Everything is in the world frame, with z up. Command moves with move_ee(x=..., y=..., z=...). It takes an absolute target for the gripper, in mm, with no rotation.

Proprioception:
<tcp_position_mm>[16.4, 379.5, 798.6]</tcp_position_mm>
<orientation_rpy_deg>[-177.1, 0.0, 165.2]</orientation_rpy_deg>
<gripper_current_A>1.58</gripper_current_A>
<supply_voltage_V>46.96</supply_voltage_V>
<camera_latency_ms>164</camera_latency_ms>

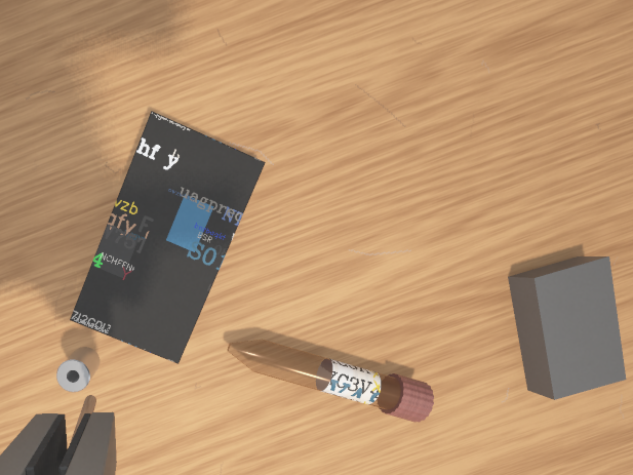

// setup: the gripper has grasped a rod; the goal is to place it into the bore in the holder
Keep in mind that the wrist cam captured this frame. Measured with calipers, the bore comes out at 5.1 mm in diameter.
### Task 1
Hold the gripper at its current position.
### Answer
move_ee(x=16.4, y=379.5, z=798.6)
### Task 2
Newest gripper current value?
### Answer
1.58 A
